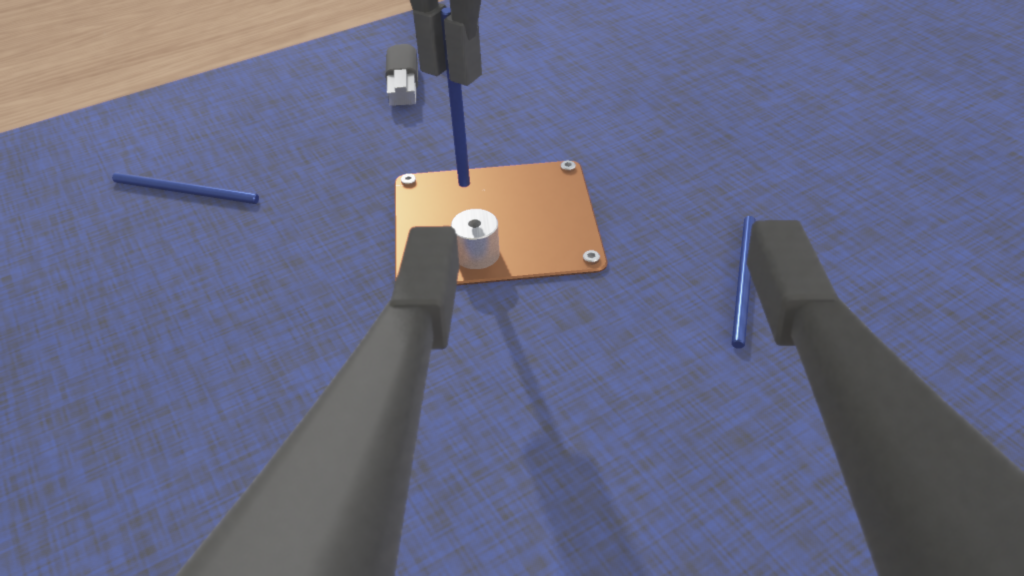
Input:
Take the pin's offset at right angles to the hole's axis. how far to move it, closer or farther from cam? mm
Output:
closer, 9 mm
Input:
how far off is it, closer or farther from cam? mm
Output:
farther, 9 mm
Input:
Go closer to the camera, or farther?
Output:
Closer.
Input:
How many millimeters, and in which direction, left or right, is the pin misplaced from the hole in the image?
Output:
2 mm, left
